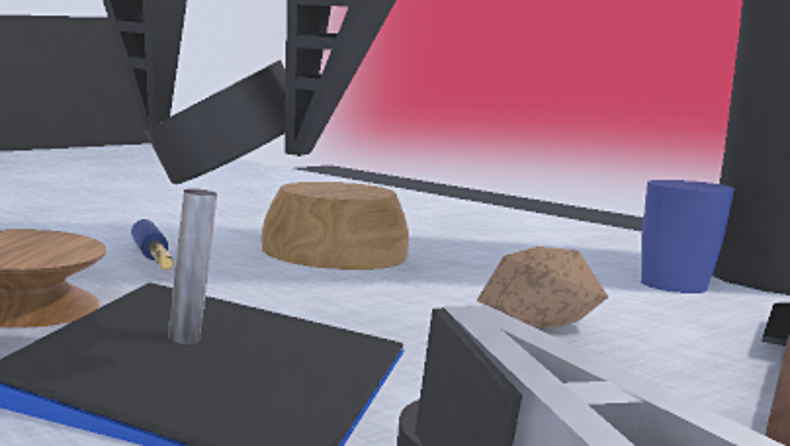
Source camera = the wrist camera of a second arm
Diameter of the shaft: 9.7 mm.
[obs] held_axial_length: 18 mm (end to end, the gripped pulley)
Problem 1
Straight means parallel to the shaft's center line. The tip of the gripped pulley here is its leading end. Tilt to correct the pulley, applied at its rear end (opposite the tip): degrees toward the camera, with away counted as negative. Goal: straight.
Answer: 3.4°
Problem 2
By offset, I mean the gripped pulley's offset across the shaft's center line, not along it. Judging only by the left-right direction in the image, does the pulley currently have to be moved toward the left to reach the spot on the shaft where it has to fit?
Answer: Yes
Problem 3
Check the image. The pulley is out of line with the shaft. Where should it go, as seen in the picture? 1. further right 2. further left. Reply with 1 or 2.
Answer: 2
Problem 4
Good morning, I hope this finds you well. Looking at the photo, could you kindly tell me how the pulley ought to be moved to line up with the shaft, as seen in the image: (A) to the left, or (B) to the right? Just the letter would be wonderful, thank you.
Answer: A
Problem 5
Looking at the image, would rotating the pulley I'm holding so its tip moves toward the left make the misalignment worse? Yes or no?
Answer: No
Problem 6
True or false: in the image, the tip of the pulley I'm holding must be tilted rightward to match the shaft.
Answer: False
